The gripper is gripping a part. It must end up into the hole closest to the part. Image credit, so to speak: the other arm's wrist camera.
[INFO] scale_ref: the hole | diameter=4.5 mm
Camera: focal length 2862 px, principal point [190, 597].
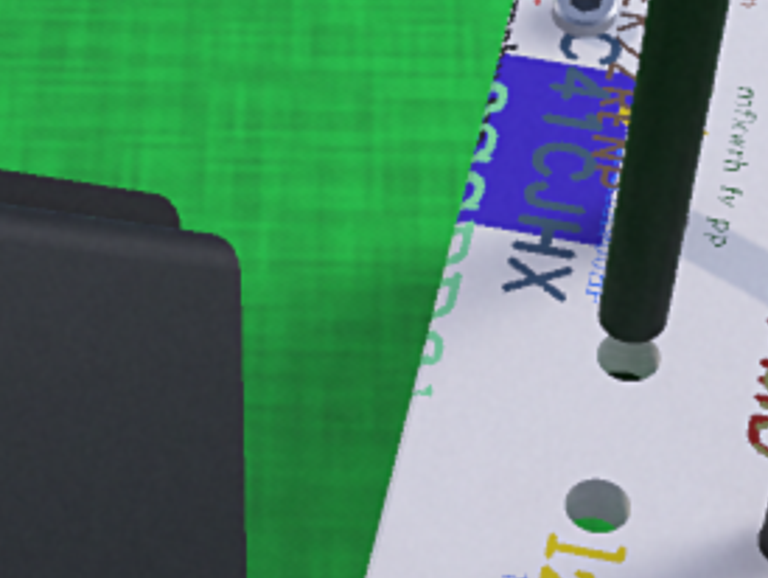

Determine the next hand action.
It's lined up and straight, so guide it straight in.
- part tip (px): [632, 319]
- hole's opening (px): [597, 506]
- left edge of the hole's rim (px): [564, 500]
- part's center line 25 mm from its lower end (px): [683, 28]
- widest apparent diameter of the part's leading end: 70 px
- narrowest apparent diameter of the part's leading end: 54 px
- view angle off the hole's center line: 35.4 deg
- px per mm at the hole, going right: 15.0
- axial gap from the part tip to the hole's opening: 20.0 mm
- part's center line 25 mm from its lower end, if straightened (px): [683, 28]
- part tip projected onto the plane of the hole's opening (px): [598, 505]
